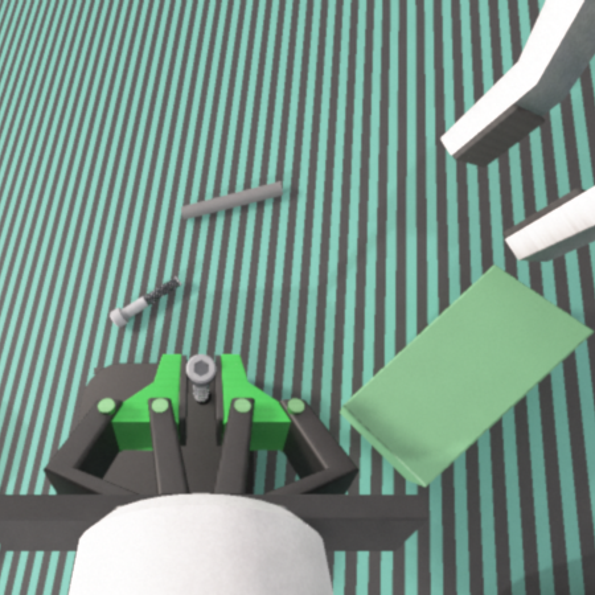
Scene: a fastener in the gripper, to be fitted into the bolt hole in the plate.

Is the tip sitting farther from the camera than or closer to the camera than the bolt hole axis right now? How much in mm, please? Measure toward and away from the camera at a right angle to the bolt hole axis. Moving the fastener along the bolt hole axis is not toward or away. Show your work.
Tip at (201, 394), bolt hole at (203, 397)
Gap along the axis ≈ 2.5 mm
Pushed straight in, it lands at (202, 395)
Its miss has a component of 1.4 px farther from the camera
Scale that way ≈ 2.35 px/mm
Offset = 1.4 / 2.35 = 0.6 mm
Answer: 0.6 mm farther

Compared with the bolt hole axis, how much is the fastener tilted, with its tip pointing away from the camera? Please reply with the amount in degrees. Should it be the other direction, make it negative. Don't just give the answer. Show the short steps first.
Tip at (201, 394)
30 mm back along its center line: (201, 375)
If it were straight, that would be at (176, 383)
The difference has a component of 18.9 px closer to the camera
At about 2.82 px/mm, that's 18.9 / 2.82 = 6.7 mm
Its rear end leans asin(6.7 / 30) = 13° that way, so its tip points farther from the camera
Answer: 13

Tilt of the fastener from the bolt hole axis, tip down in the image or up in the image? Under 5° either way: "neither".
Down

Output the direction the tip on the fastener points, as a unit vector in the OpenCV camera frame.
[0.00, 0.37, 0.93]

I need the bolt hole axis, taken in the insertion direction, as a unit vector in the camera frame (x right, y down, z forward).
[0.28, 0.28, 0.92]

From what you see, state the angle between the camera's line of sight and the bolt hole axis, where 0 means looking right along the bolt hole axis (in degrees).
17

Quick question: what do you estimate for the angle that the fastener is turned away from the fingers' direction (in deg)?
66

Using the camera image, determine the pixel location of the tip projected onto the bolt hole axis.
(201, 396)
